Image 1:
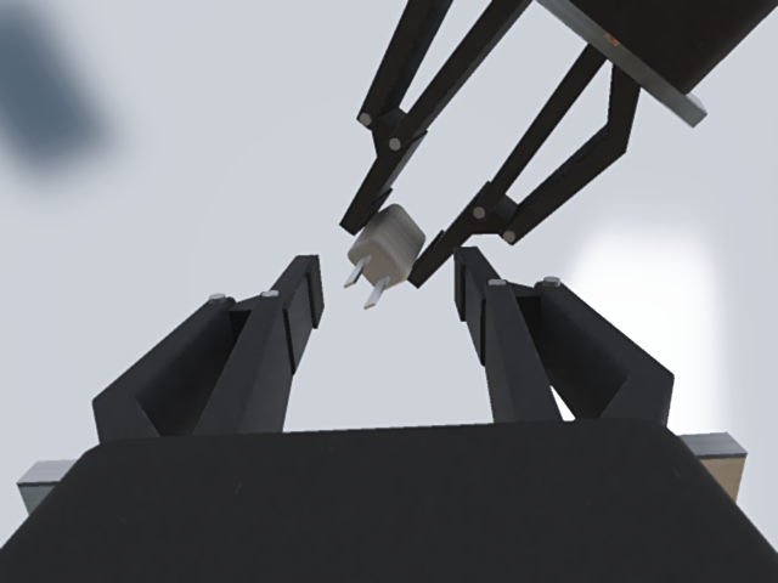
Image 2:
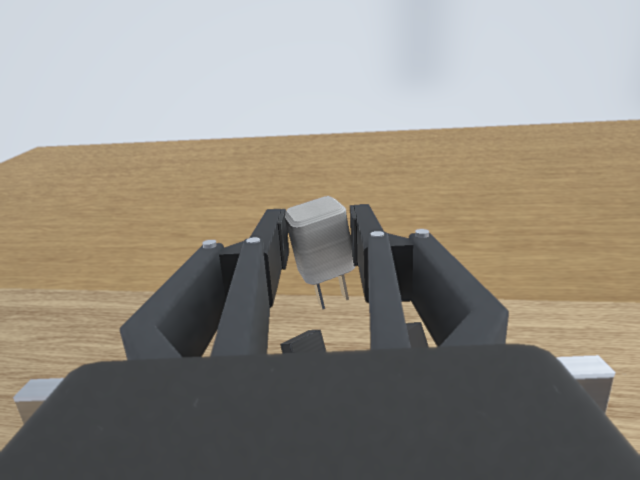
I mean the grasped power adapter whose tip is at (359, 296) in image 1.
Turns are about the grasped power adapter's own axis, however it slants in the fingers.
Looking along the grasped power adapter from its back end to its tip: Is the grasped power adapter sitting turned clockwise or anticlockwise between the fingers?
anticlockwise
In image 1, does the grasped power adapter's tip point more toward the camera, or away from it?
toward
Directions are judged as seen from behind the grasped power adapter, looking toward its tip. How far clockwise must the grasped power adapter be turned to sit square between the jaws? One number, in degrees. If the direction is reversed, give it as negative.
20
